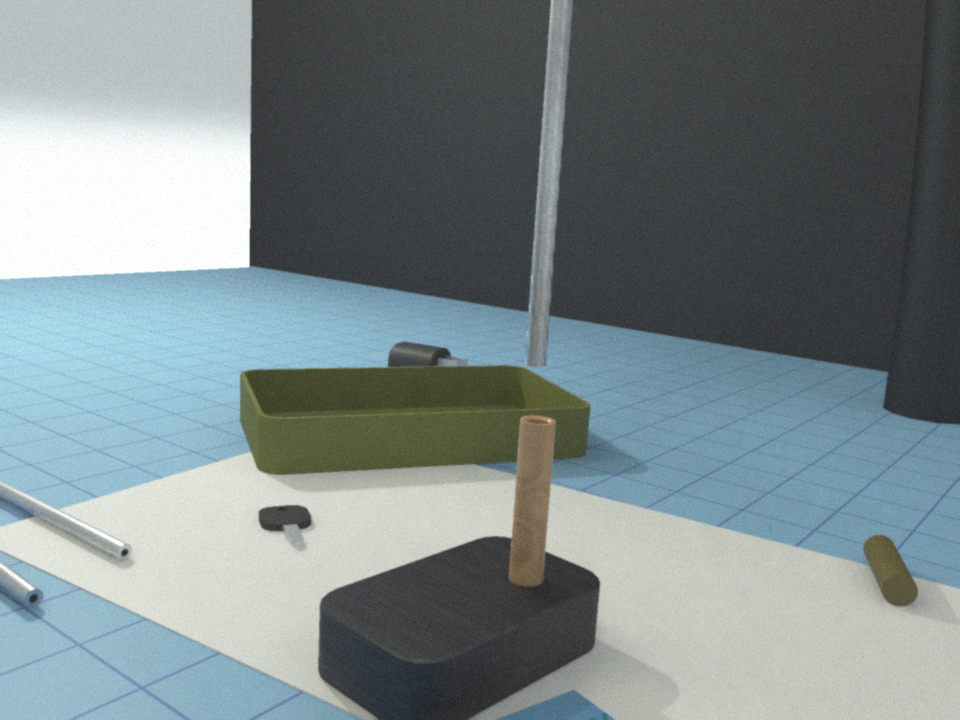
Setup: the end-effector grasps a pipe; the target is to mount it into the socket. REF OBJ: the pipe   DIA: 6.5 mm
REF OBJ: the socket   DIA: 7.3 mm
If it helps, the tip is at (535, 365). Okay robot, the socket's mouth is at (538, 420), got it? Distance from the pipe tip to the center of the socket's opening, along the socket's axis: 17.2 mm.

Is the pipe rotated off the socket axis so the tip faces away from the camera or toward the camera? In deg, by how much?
0.0°

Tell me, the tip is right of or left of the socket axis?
left

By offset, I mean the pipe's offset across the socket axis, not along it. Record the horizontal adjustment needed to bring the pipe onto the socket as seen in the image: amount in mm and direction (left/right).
2 mm right
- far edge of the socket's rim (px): (538, 417)
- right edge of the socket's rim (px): (549, 421)
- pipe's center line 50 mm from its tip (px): (547, 202)
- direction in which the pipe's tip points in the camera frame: [-0.06, 0.98, 0.19]
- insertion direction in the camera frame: [-0.06, 0.98, 0.19]
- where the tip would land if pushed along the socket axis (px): (531, 418)
